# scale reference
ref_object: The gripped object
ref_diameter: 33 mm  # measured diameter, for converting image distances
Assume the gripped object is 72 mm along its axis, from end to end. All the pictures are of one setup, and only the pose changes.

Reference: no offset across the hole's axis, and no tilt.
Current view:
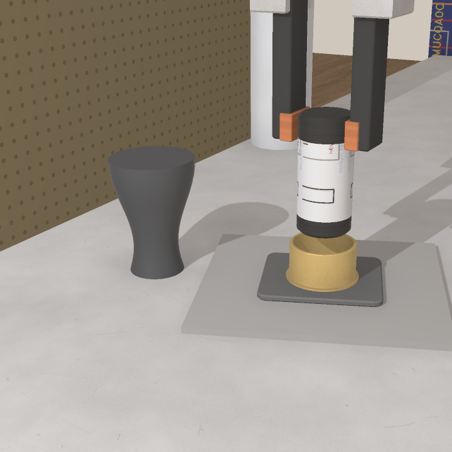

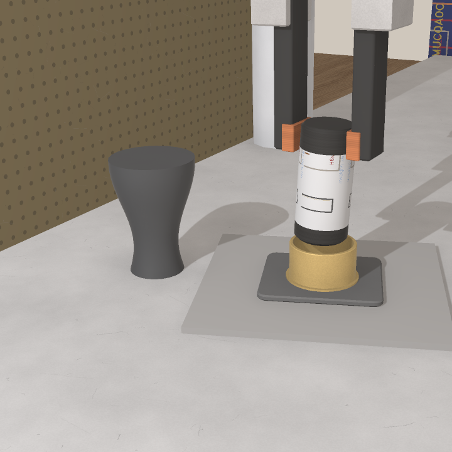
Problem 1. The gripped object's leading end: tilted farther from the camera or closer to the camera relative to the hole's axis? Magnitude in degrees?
Farther, 1°
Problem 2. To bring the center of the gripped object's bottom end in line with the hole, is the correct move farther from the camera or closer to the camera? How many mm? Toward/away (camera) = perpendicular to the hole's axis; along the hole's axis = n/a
Closer, 6.8 mm
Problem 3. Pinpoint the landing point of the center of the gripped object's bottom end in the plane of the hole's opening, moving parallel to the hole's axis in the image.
(320, 237)

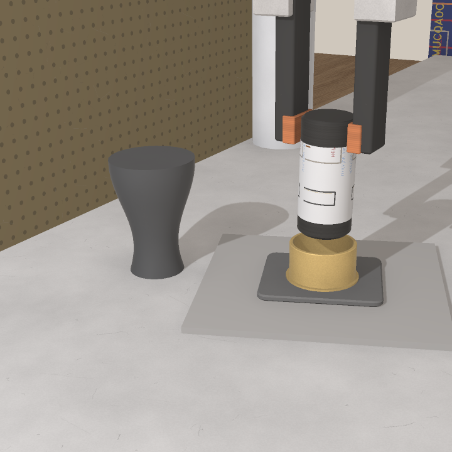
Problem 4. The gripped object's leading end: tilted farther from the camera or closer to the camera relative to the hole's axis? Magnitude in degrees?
Farther, 2°
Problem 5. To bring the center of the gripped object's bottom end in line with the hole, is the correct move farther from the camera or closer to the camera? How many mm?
Closer, 3.8 mm
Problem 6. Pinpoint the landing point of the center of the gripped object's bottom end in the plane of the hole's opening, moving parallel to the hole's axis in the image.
(323, 239)

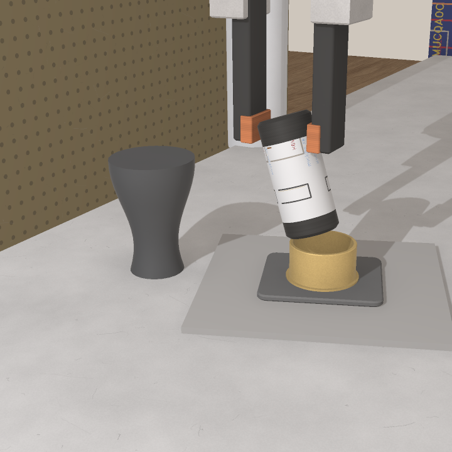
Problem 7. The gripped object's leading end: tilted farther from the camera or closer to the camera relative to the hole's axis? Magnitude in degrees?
Closer, 11°
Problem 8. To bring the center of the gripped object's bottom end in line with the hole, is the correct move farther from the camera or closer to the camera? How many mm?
Farther, 2.5 mm
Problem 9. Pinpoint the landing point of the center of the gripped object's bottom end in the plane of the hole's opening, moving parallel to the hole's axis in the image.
(313, 243)

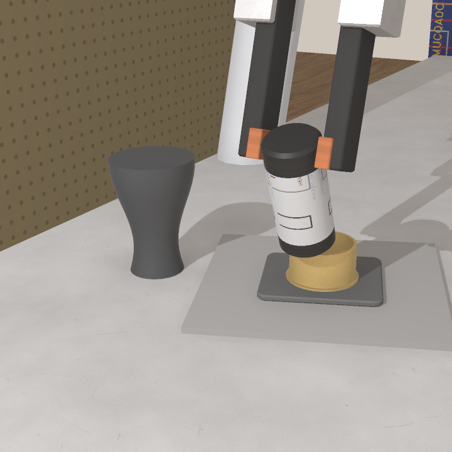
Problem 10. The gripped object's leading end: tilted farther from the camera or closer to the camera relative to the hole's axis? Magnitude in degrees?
Farther, 18°
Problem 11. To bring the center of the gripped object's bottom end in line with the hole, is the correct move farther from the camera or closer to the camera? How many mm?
Farther, 20.1 mm
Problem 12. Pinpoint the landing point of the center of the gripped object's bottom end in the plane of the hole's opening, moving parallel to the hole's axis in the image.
(307, 254)

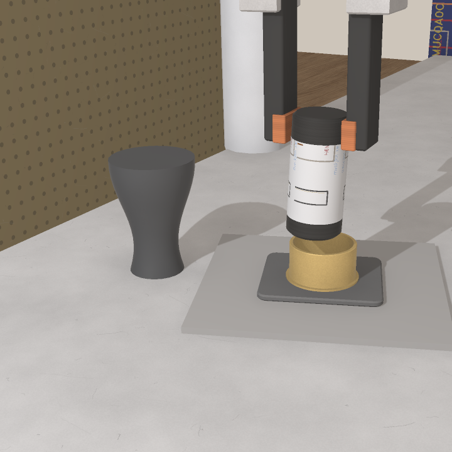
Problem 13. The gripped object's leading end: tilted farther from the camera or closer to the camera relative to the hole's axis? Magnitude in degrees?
0°
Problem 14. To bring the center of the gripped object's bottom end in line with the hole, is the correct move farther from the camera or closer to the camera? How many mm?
Farther, 9.2 mm
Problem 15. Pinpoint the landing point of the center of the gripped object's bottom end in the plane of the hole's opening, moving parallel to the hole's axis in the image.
(313, 247)

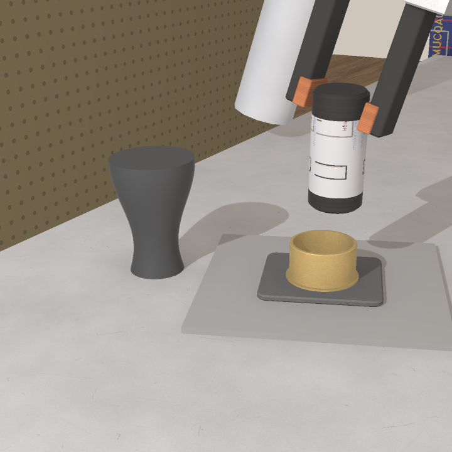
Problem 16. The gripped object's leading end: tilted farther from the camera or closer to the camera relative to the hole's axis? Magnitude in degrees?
Farther, 3°
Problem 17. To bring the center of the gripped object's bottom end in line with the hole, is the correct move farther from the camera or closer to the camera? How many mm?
Closer, 10.8 mm
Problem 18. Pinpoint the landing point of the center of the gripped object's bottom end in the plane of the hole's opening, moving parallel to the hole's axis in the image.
(333, 235)

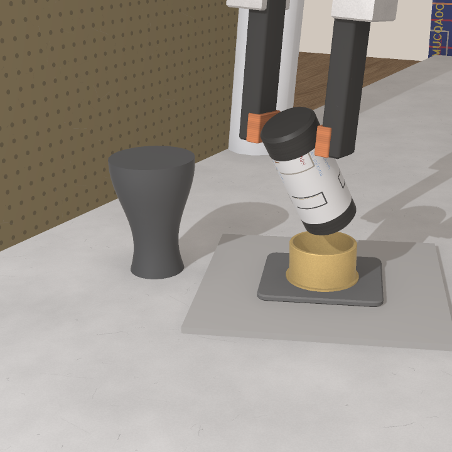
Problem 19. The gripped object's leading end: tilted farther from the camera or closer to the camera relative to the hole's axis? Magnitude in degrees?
Farther, 18°
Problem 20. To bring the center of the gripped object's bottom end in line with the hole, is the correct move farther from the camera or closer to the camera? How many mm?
Farther, 0.8 mm
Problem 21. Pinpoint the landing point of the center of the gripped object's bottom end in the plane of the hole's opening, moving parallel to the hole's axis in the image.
(330, 242)
